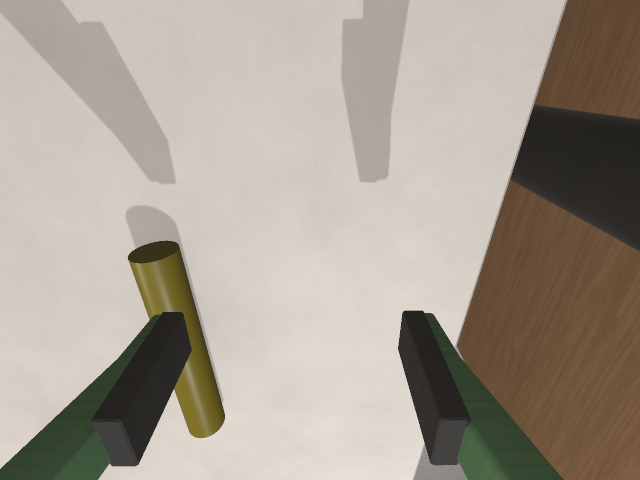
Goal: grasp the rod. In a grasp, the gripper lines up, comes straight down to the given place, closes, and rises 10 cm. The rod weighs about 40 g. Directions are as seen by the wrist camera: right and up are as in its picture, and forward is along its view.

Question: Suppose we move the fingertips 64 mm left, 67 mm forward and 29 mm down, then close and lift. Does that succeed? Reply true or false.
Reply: true
